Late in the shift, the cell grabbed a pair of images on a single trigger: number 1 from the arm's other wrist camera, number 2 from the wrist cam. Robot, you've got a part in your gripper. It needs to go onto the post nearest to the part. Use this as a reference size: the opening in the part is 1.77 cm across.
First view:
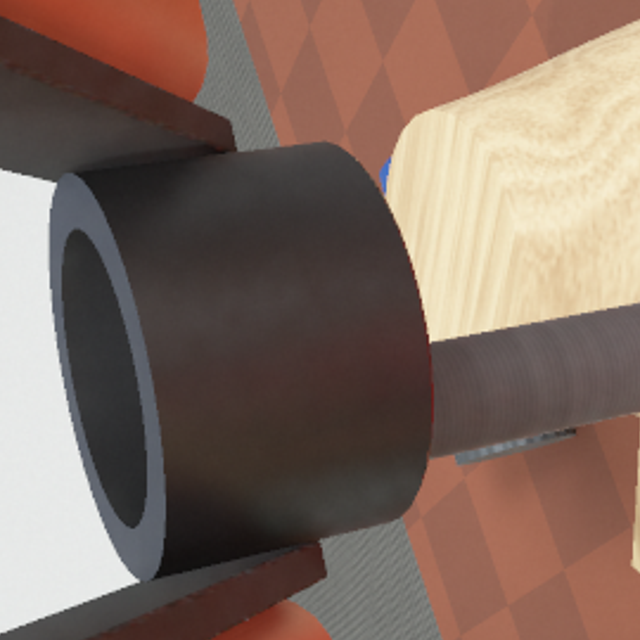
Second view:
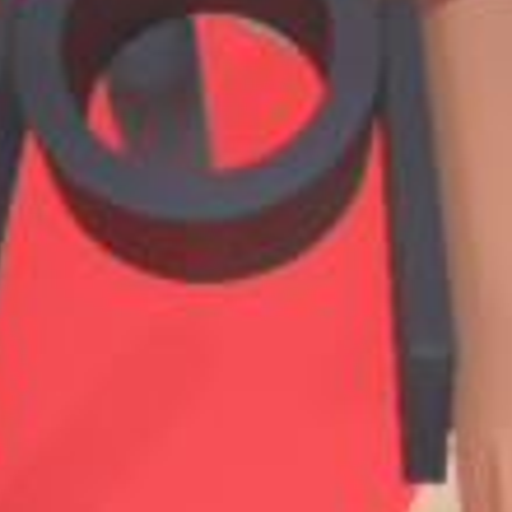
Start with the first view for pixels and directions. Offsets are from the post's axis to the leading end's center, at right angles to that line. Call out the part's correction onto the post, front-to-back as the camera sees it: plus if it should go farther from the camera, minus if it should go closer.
+7.3 mm

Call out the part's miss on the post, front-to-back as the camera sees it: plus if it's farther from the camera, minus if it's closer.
-7.3 mm

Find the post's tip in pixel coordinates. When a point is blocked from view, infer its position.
[328, 422]

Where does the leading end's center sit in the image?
[349, 334]

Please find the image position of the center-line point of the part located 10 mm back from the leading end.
[195, 362]

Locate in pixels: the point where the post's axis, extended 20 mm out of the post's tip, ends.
[29, 484]

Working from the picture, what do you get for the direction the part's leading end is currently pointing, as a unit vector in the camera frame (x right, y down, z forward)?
[0.90, -0.18, 0.40]

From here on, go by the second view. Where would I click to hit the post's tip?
[142, 31]

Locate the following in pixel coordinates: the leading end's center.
[208, 125]

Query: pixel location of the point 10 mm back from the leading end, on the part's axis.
[200, 74]

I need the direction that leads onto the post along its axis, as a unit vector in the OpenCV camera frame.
[0.00, 0.36, 0.93]

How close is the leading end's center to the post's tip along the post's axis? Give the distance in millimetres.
0.2 mm

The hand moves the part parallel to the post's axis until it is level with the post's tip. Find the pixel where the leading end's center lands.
[208, 126]

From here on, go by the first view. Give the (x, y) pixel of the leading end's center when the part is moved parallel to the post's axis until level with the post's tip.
[351, 333]

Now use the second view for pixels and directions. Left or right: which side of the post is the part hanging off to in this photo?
right

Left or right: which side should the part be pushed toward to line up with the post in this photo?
left
